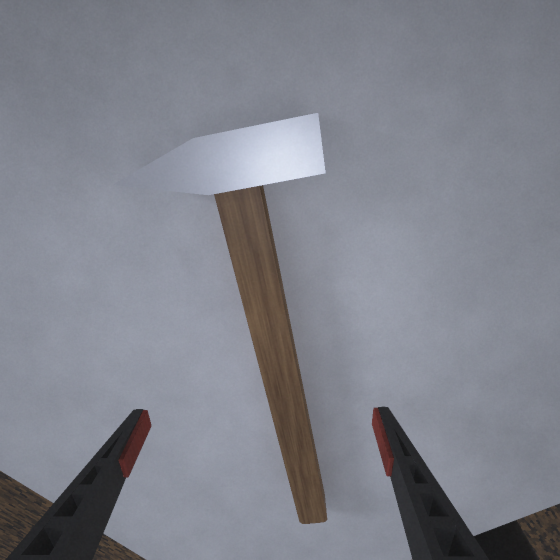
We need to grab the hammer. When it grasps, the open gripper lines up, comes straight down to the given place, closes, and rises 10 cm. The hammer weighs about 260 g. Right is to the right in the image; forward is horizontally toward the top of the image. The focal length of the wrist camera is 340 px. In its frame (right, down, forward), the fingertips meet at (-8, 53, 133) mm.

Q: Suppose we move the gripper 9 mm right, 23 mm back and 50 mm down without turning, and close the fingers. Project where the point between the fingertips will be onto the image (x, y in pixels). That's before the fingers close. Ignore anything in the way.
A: (283, 377)

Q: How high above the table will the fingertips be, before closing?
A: 8 mm

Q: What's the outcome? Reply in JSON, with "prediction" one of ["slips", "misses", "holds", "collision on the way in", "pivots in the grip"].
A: {"prediction": "pivots in the grip"}
